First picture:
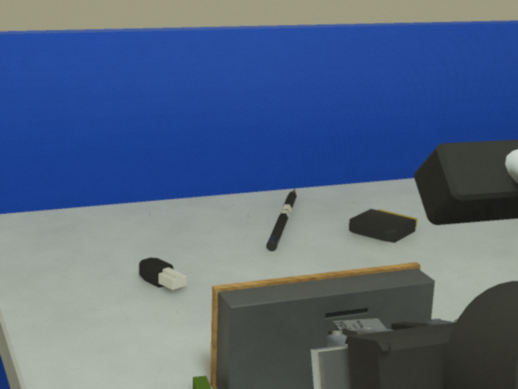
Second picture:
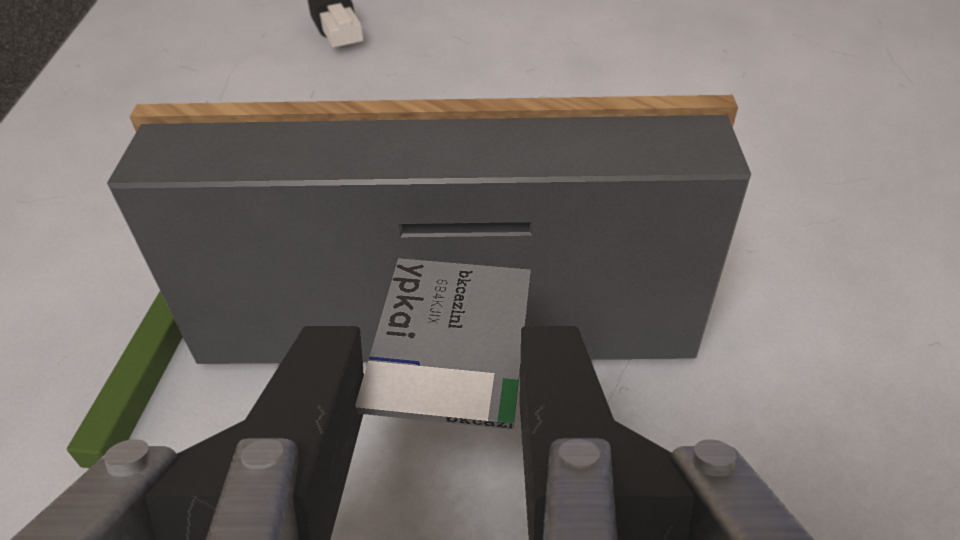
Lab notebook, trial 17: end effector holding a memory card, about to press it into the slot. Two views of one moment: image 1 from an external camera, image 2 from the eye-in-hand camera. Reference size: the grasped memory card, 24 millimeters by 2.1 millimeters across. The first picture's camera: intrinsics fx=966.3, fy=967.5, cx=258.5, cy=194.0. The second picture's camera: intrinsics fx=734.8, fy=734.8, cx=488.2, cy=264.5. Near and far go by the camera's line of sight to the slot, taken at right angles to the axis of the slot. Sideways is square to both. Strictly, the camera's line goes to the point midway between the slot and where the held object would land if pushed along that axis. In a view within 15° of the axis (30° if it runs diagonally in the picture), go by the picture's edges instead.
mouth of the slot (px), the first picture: (347, 313)
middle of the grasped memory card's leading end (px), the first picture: (355, 321)
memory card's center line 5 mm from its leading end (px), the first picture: (358, 325)
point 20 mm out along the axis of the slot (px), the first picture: (364, 329)
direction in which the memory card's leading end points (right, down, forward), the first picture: [-0.24, -0.30, 0.92]
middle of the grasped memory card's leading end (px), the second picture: (464, 267)
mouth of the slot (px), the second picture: (466, 229)
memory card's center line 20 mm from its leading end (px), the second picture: (446, 355)
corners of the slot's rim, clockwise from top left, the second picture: (401, 225), (530, 224), (530, 233), (402, 235)
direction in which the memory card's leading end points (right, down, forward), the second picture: [0.12, -0.71, 0.70]
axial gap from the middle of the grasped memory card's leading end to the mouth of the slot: 9.9 mm
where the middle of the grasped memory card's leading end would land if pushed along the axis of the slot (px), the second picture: (465, 230)
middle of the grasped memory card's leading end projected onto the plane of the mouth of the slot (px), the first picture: (347, 313)

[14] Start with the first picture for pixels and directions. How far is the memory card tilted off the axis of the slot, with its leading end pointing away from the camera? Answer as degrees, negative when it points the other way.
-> 5

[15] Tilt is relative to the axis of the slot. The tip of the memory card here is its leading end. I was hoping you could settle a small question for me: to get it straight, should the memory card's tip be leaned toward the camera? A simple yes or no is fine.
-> Yes

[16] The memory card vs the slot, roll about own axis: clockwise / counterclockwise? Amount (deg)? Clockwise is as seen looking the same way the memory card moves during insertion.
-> 1 deg clockwise

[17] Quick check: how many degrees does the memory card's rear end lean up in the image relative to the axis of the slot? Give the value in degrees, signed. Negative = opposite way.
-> -5

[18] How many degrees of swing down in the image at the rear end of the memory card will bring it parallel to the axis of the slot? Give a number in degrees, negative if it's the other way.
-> -5

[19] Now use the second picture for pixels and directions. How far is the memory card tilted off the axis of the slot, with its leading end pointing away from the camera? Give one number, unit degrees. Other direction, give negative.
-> 0
